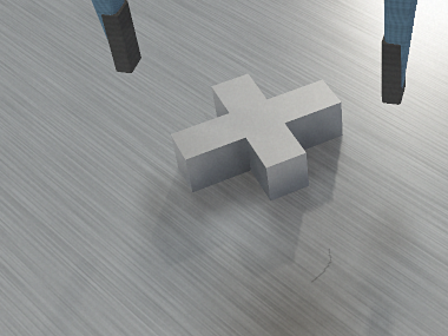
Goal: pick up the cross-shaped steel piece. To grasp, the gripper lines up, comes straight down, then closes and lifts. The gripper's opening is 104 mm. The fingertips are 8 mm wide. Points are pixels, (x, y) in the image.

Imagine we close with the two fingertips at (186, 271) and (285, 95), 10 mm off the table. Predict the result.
It's held firmly, and lifts cleanly.
